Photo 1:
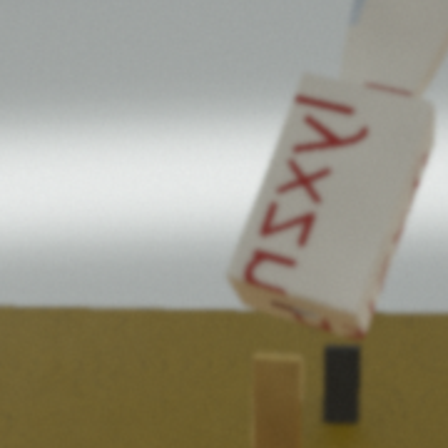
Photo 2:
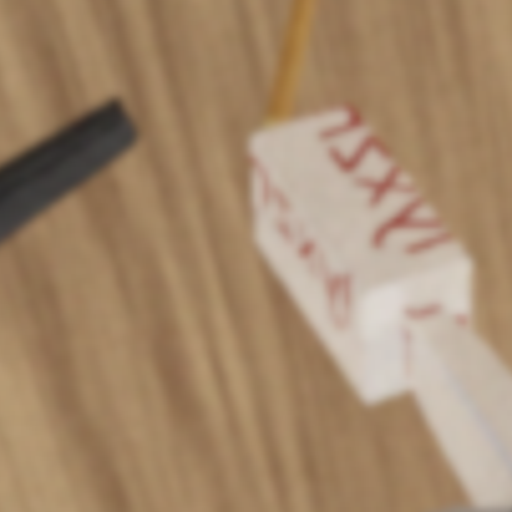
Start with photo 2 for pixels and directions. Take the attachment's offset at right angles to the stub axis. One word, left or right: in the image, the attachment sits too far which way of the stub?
right

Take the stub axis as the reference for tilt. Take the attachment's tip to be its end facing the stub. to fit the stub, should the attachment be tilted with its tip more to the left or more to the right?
right

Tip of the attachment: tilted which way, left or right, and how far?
33° to the left

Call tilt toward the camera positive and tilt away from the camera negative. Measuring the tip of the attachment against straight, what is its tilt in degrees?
+7°
